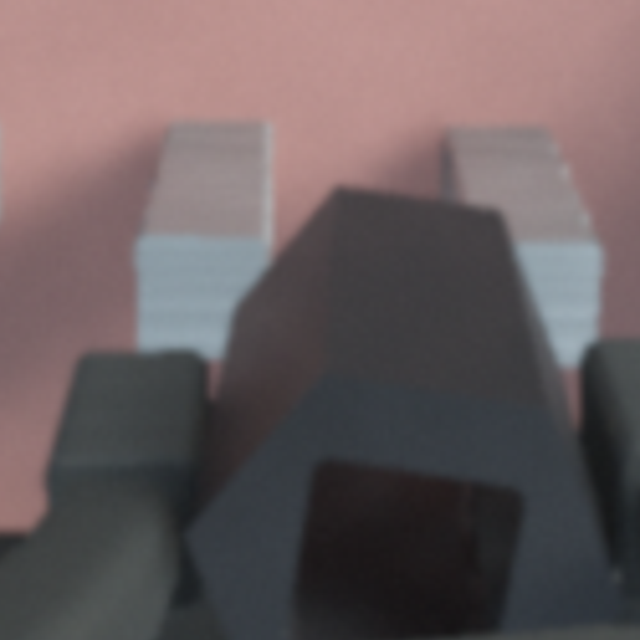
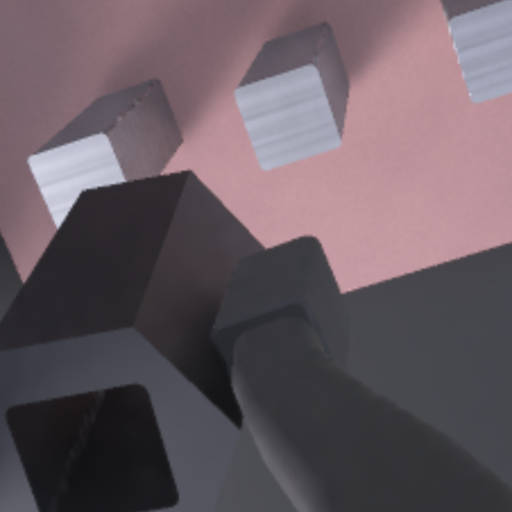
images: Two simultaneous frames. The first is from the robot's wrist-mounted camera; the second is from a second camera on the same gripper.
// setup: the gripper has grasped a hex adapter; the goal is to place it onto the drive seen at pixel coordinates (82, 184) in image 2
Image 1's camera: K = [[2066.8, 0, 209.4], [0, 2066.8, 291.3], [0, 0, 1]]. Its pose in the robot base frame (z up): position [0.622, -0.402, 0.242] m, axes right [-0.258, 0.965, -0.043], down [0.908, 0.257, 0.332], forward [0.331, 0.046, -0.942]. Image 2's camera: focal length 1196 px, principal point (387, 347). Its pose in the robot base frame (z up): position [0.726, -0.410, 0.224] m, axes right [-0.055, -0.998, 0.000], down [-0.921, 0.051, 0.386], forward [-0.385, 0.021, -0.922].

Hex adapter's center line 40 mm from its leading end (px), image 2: (109, 415)
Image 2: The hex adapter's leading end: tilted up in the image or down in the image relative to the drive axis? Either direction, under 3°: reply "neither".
neither
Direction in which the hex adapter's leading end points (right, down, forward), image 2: [-0.04, -0.42, 0.91]
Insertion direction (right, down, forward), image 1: [0.04, -0.33, 0.94]
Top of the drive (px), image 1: (532, 304)
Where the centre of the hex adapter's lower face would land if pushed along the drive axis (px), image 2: (195, 203)
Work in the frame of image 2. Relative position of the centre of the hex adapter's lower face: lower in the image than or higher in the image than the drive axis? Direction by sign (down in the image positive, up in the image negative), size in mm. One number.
+3
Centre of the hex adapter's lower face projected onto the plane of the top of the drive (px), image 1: (382, 225)
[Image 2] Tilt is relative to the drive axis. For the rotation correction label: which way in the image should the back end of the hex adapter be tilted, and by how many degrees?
Left, 2.6°
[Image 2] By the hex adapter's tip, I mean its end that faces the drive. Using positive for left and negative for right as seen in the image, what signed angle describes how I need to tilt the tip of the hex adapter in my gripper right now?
-2.6°
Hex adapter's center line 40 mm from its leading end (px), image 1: (401, 518)
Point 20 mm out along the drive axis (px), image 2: (47, 224)
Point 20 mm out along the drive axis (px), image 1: (556, 380)
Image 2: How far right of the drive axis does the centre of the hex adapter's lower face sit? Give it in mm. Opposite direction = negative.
+17
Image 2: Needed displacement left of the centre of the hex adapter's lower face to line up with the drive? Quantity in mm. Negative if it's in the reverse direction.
+17
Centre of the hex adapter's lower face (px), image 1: (394, 331)
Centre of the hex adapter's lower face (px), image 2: (161, 267)
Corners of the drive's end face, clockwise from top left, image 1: (471, 242), (602, 244), (593, 366), (464, 363)
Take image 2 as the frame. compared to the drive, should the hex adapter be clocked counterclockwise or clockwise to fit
counterclockwise
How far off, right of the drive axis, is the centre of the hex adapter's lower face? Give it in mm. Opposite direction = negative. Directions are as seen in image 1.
-13
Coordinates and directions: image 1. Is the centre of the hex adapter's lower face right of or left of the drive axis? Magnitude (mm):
Left, 13 mm
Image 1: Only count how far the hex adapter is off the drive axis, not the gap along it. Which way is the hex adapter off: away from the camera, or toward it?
toward
